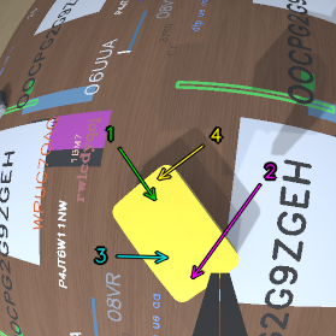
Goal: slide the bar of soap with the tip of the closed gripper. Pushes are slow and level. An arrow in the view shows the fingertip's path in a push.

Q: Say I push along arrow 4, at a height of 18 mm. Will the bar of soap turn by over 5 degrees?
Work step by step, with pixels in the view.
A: The push goes from [202, 145] to [159, 178].
In the view, it goes mostly left.
The center of mass is at [176, 233].
The push's line passes above the center of mass.
Pushing left, above the center of mass, turns it counterclockwise.
Answer: Yes
